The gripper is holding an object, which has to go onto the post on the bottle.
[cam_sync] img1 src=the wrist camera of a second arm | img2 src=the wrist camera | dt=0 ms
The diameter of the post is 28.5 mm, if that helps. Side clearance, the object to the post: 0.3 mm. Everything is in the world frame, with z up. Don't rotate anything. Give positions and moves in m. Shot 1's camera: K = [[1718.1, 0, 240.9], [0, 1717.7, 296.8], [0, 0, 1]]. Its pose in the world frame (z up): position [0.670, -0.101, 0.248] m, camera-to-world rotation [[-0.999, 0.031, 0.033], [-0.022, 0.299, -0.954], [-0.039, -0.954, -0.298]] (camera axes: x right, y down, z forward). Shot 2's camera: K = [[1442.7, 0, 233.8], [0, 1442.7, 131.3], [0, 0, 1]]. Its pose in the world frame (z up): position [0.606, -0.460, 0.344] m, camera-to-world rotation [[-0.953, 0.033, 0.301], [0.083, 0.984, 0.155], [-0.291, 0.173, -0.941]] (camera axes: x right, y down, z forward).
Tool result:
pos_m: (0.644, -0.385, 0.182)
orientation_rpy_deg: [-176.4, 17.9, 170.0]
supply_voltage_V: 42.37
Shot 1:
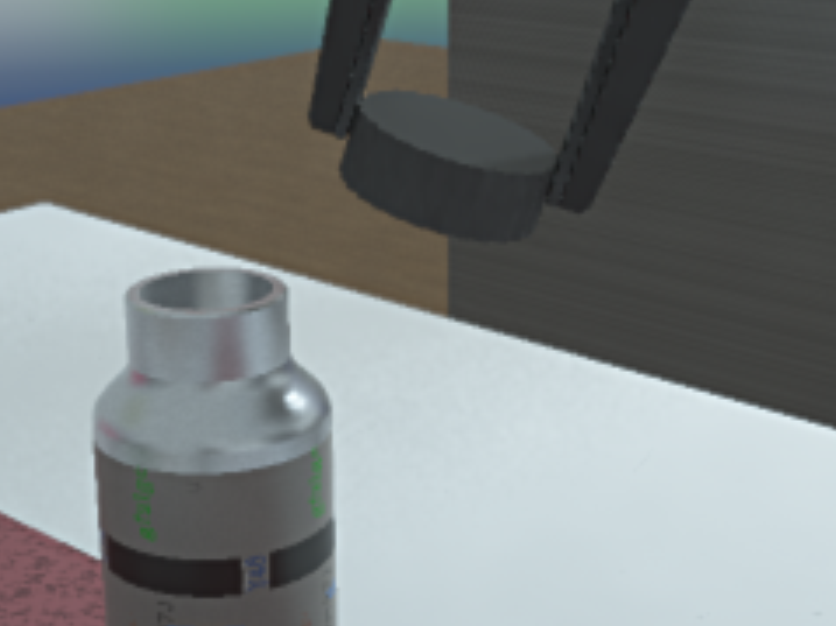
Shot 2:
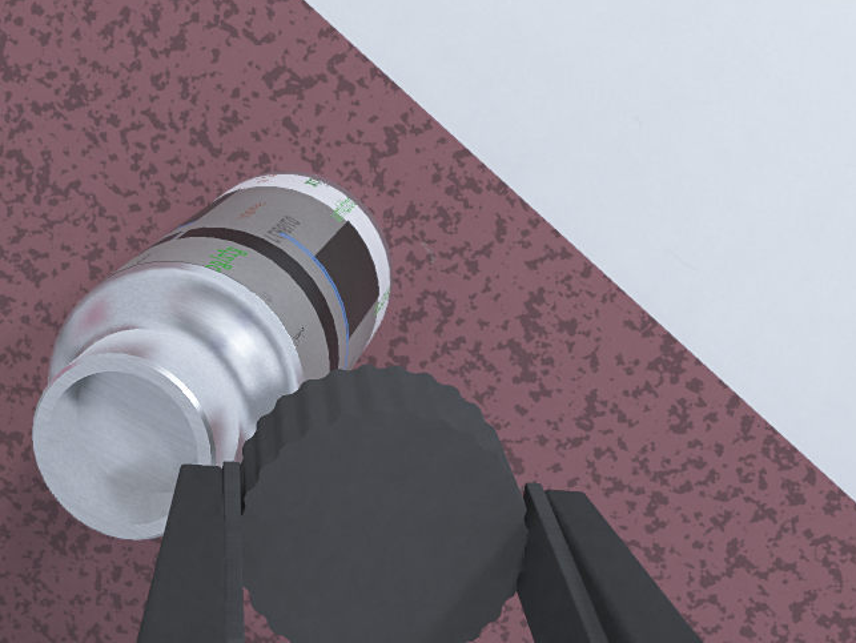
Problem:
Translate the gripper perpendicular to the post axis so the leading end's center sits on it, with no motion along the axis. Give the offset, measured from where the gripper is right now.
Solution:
(0.040, 0.002, 0.000)
